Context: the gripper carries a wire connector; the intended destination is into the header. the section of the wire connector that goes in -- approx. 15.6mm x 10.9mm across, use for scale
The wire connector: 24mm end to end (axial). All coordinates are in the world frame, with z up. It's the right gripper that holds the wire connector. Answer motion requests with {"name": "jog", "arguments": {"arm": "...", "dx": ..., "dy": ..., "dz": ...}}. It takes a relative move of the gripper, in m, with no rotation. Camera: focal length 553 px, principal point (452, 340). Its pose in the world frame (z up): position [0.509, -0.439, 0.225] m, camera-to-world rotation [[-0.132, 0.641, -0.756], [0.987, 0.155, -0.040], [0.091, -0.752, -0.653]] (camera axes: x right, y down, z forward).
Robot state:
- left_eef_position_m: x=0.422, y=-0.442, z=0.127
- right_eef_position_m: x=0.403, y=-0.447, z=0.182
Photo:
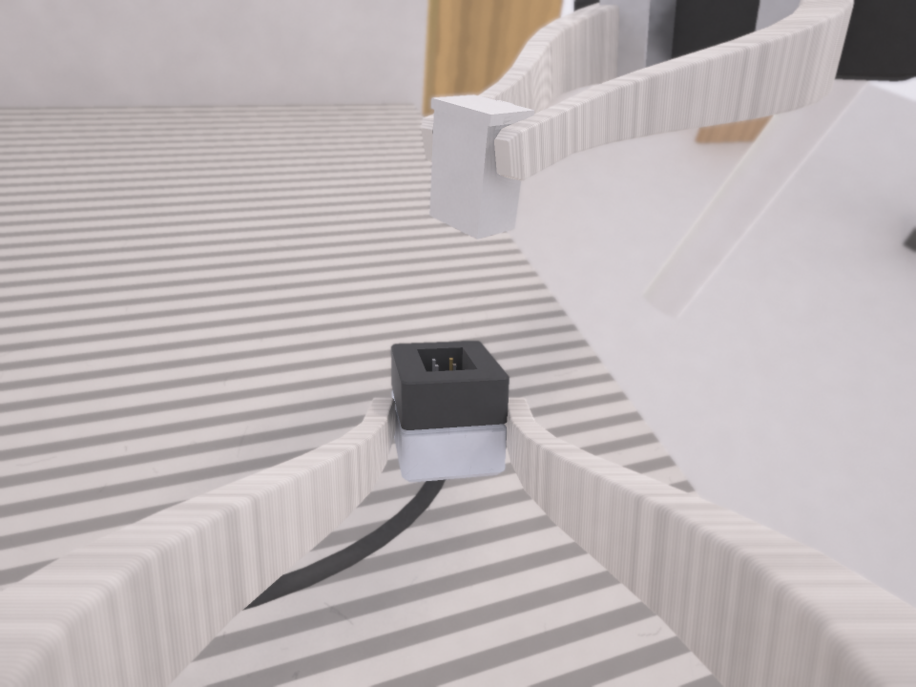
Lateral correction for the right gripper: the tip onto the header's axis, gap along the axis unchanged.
{"name": "jog", "arguments": {"arm": "right", "dx": 0.002, "dy": -0.005, "dz": 0.000}}
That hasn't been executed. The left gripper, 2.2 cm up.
{"name": "jog", "arguments": {"arm": "left", "dx": 0.000, "dy": 0.000, "dz": 0.022}}
